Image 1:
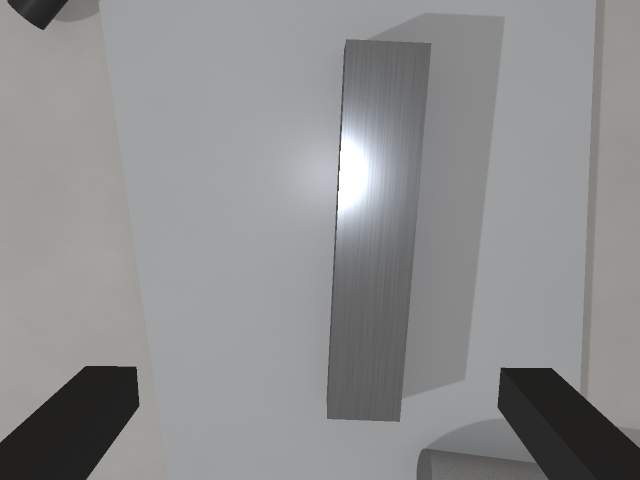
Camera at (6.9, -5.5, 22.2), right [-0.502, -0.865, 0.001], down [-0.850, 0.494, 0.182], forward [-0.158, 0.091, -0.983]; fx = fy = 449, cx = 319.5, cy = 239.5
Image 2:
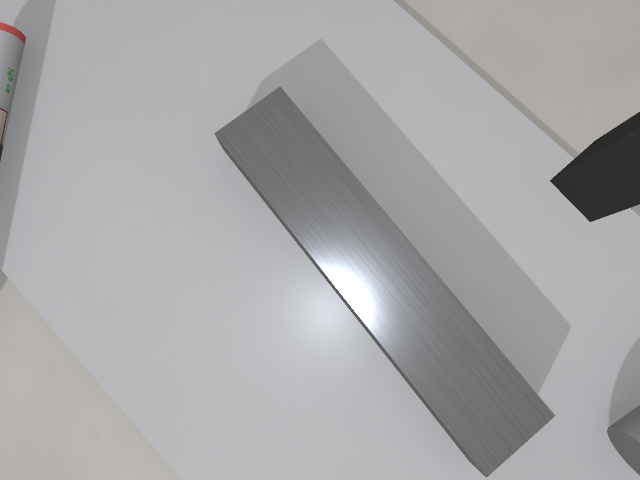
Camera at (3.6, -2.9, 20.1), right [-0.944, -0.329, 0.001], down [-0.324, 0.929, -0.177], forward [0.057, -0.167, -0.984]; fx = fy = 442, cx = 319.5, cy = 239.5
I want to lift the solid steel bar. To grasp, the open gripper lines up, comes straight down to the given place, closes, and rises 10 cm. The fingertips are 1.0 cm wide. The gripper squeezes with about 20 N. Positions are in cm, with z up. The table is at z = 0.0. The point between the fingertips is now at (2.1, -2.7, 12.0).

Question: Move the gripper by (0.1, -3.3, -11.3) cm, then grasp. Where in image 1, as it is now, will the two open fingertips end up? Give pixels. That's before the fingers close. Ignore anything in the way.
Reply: (286, 234) and (467, 235)

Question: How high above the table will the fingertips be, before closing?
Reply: 0.7 cm

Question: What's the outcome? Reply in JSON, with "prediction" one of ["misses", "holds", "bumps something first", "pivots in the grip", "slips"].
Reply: {"prediction": "holds"}

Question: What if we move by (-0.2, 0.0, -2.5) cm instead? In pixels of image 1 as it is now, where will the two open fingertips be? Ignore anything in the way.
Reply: (175, 347) and (467, 349)

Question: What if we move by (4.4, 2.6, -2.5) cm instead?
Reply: (13, 263) and (316, 264)

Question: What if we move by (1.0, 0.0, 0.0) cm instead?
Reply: (116, 352) and (479, 353)

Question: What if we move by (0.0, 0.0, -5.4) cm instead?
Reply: (197, 310) and (439, 311)

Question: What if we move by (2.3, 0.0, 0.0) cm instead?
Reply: (85, 308) and (455, 309)

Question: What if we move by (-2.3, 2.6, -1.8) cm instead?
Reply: (135, 457) and (430, 458)
